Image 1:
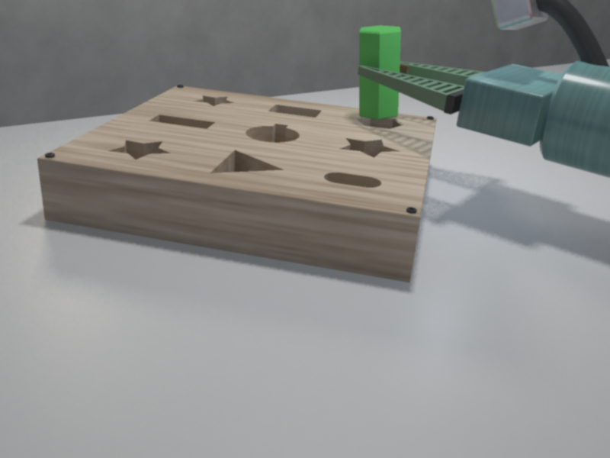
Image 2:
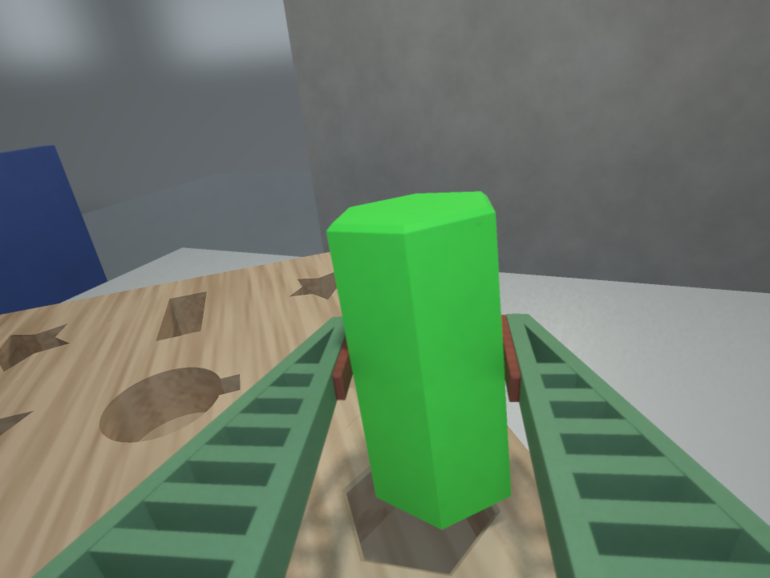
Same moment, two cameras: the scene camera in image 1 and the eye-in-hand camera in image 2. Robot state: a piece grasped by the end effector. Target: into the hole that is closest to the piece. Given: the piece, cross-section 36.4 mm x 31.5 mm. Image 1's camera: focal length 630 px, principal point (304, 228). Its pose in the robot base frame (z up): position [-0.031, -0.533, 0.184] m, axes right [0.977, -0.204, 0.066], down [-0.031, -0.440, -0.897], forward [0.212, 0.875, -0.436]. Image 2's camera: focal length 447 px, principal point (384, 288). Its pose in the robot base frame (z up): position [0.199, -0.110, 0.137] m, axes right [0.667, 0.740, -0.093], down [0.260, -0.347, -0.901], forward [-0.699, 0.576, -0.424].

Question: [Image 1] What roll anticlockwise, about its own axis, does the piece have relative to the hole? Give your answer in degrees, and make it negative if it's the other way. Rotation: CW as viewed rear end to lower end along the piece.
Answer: -23.7
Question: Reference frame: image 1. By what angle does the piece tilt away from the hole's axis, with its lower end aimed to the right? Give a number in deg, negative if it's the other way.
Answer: 5.9
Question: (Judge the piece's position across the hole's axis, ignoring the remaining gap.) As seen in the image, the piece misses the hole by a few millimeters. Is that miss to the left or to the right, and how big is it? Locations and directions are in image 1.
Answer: To the left, 2 mm
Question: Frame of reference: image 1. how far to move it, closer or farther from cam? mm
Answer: closer, 8 mm
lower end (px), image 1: (378, 114)
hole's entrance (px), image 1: (379, 121)
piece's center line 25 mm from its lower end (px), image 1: (379, 83)
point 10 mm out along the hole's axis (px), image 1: (381, 109)
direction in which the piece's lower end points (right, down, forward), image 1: [0.04, 0.90, 0.43]
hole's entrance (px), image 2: (417, 500)
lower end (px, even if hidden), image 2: (442, 472)
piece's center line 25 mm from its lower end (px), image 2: (432, 387)
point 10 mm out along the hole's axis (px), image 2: (415, 470)
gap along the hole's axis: 0.004 m
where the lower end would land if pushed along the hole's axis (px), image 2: (443, 483)
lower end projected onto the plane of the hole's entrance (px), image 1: (378, 118)
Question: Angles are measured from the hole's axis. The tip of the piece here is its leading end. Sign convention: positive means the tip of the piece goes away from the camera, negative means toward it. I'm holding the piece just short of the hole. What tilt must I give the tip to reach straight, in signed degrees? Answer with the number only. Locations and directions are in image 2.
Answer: 5.2
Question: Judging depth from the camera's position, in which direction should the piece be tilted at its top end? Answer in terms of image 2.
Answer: Toward the camera's position
